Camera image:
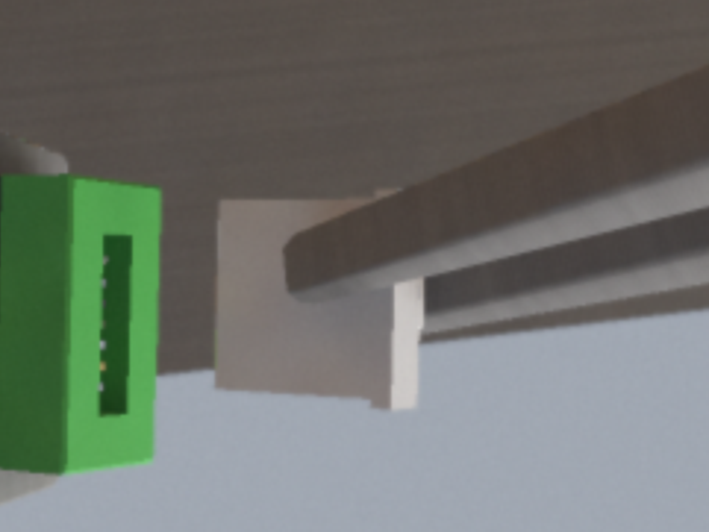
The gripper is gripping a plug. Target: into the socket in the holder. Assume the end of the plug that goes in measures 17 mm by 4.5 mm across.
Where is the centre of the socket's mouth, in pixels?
(115, 324)
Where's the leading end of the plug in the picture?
(227, 295)
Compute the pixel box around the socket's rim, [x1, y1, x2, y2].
[98, 232, 132, 417]
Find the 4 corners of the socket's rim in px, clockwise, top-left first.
(103, 232), (132, 234), (127, 414), (98, 417)
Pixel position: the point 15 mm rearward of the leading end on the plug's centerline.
(375, 299)
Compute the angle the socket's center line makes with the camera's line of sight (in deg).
55 deg
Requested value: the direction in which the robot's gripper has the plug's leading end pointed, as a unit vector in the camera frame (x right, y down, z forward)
[-0.85, -0.02, 0.53]
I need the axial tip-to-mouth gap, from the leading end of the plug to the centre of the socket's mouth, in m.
0.0119 m
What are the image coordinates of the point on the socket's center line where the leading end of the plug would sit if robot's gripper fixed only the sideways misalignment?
(222, 329)
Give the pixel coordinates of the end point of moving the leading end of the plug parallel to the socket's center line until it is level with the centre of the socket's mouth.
(120, 292)
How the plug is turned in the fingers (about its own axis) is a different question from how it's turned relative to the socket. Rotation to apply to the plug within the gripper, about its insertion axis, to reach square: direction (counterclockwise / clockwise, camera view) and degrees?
clockwise, 18°
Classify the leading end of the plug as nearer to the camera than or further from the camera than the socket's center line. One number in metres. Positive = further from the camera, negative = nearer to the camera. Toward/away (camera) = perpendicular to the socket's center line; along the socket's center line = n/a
0.0007
